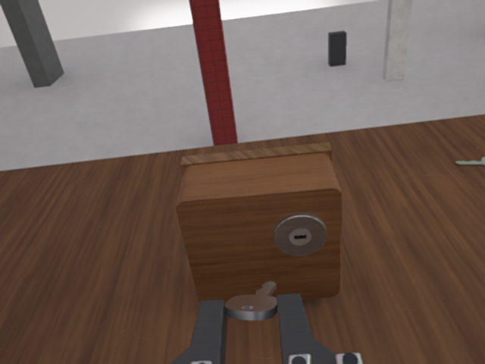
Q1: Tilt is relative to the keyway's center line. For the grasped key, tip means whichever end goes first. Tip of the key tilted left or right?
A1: Right
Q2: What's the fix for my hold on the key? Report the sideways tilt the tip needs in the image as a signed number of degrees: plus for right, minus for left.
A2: -12.3°
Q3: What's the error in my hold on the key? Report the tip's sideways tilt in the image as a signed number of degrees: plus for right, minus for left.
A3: 12.3°
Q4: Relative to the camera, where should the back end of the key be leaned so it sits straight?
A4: Away from the camera
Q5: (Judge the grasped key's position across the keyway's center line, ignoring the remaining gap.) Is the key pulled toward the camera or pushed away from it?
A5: pulled
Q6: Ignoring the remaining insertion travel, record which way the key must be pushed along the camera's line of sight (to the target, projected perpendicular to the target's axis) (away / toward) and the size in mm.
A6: Away, 10.6 mm
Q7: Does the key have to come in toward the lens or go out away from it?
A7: out
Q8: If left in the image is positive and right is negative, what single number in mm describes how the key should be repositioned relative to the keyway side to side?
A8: -17.0 mm
